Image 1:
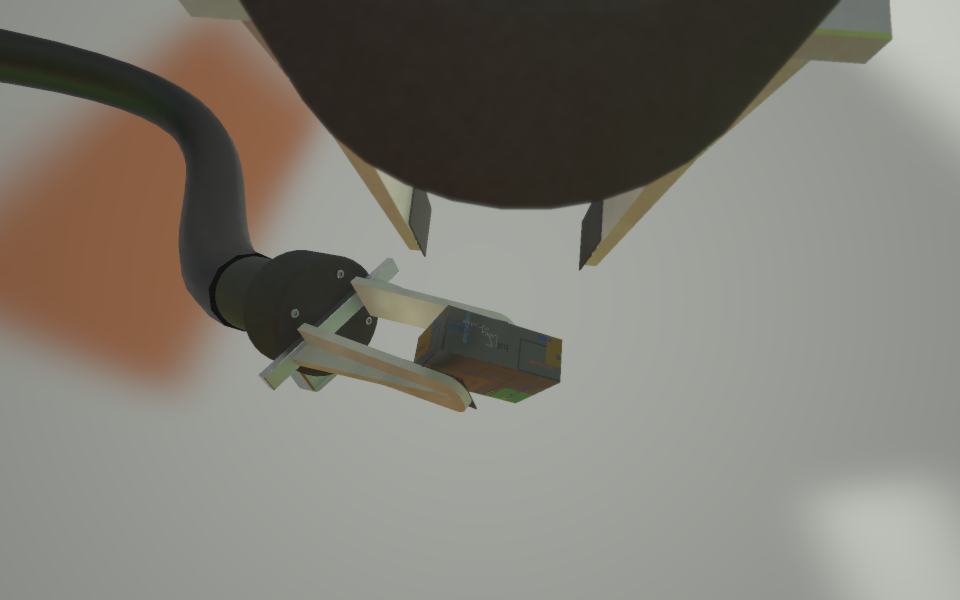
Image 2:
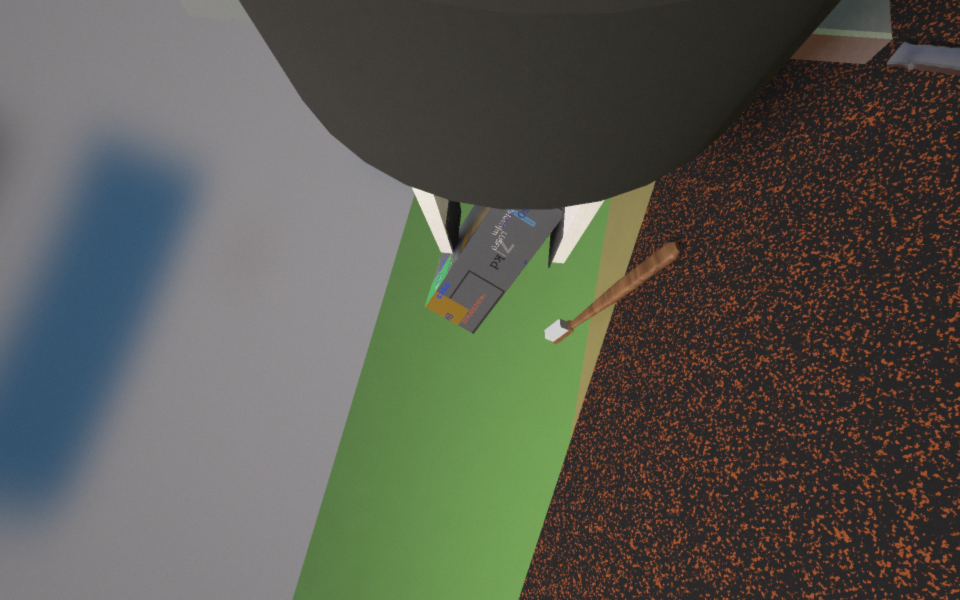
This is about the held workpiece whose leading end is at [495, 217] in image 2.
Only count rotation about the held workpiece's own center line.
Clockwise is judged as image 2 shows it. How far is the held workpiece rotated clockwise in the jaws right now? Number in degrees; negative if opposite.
28.8

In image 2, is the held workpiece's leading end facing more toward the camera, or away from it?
away
